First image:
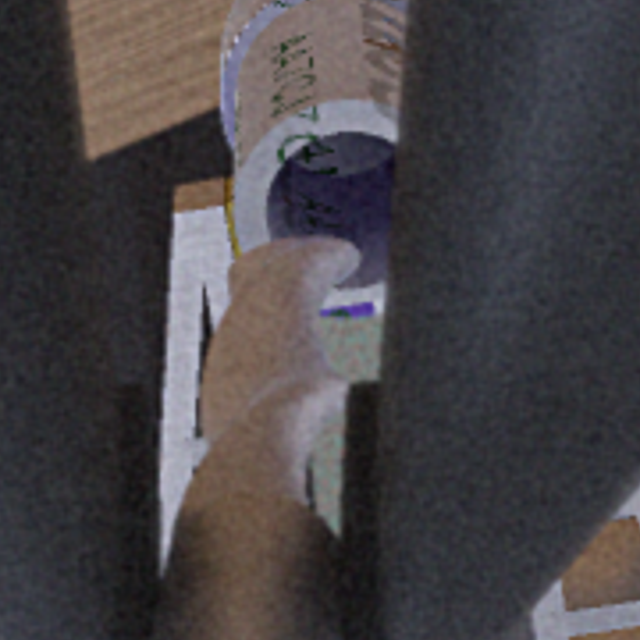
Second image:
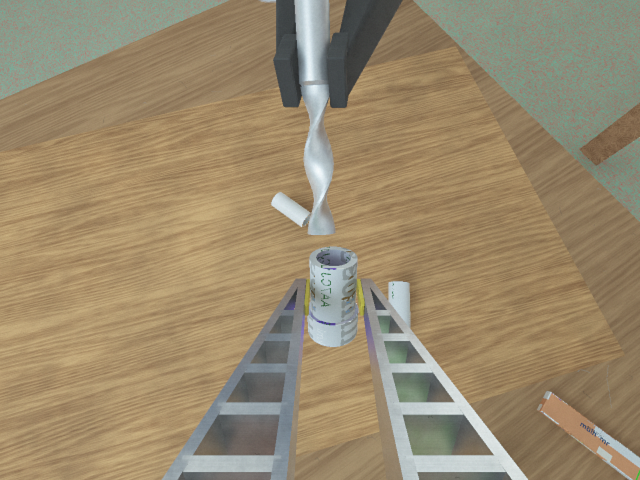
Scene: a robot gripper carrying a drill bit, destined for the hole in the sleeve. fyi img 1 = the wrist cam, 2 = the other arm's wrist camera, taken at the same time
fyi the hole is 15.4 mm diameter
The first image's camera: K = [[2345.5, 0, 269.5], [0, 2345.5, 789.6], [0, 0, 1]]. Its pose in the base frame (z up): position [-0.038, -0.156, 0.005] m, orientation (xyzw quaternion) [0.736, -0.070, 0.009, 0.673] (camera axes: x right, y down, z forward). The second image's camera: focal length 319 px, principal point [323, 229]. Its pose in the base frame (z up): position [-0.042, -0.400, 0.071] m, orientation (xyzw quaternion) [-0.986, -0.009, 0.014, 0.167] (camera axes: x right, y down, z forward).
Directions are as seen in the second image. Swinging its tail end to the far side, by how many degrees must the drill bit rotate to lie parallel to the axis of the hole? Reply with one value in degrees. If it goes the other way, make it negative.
-6
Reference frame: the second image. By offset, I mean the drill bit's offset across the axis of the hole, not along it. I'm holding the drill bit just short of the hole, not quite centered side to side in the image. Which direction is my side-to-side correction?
Rightward.
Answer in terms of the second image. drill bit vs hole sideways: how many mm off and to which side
5.2 mm, left
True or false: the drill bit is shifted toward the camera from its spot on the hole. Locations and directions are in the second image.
False
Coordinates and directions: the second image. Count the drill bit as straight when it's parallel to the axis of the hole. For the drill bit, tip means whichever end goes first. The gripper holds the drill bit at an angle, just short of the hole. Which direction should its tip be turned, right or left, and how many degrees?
Left, 2 degrees
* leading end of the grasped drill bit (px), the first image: [293, 267]
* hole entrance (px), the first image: [349, 212]
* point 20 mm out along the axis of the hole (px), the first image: [356, 310]
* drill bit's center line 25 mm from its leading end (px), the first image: [280, 375]
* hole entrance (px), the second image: [333, 257]
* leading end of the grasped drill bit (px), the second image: [321, 233]
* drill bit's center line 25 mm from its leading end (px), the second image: [319, 174]
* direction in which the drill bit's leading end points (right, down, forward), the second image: [0.04, 0.95, 0.30]
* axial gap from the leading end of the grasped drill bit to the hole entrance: 11.4 mm
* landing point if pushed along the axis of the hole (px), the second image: [321, 256]
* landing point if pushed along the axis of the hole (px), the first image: [291, 212]
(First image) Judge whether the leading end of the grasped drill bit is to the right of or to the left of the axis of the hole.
left
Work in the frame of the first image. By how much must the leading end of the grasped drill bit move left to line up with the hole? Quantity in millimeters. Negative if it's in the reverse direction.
-5.3
